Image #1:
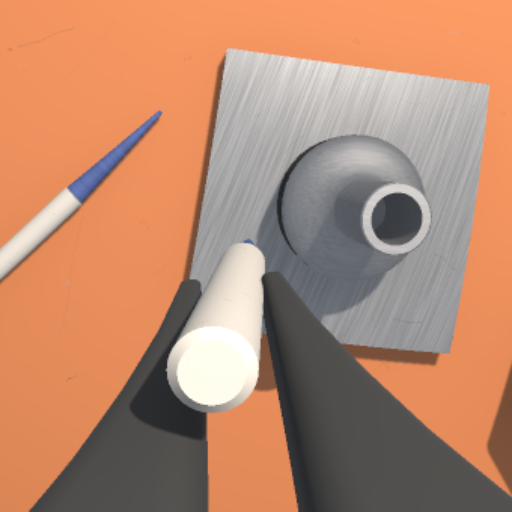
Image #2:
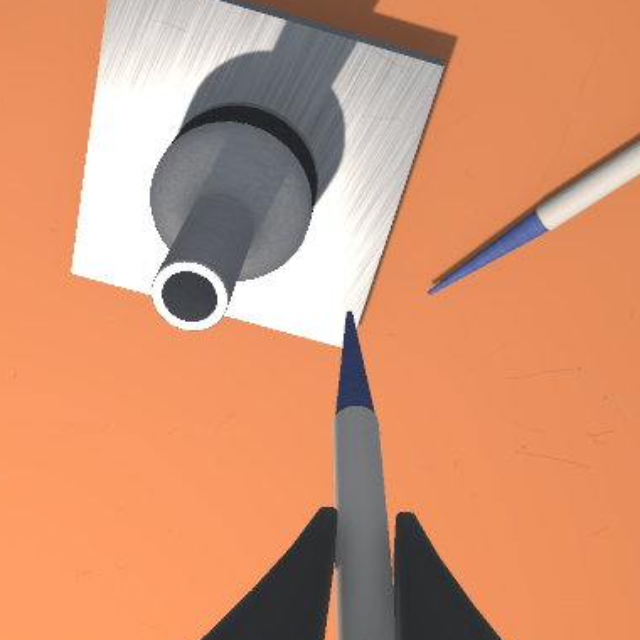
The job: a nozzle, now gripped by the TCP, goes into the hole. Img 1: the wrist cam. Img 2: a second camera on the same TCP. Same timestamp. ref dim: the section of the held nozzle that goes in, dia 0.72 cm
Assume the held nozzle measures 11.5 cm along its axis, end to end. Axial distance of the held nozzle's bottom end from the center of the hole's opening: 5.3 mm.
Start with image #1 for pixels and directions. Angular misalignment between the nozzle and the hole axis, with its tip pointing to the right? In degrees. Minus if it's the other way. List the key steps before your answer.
Tip at (248, 242)
50 mm back along its center line: (240, 272)
If it were straight, that would be at (265, 270)
The difference has a component of 24.4 px to the left
At about 6.21 px/mm, that's 24.4 / 6.21 = 3.9 mm
Its tail end leans asin(3.9 / 50) = 4° that way, so its tip points to the right
Answer: 4

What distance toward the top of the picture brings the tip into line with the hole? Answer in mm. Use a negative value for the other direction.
3.3
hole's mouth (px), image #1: (396, 219)
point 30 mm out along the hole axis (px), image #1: (431, 228)
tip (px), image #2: (349, 313)
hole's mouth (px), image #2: (189, 297)
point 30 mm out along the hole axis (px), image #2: (157, 367)
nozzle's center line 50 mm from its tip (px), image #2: (357, 457)
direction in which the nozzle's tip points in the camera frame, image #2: [0.02, -0.53, 0.85]
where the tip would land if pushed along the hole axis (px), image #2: (350, 302)
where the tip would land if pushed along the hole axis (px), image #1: (247, 240)
